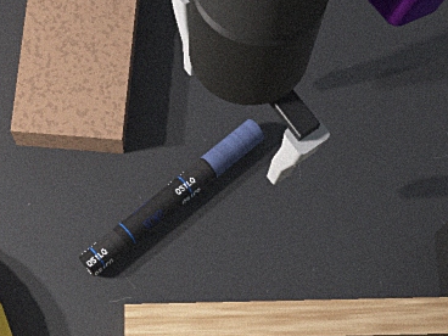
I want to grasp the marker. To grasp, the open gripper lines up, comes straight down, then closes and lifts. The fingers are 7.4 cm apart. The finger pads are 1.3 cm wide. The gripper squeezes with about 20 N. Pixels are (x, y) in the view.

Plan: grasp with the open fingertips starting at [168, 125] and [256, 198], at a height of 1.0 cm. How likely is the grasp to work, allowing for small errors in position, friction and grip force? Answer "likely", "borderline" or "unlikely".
borderline
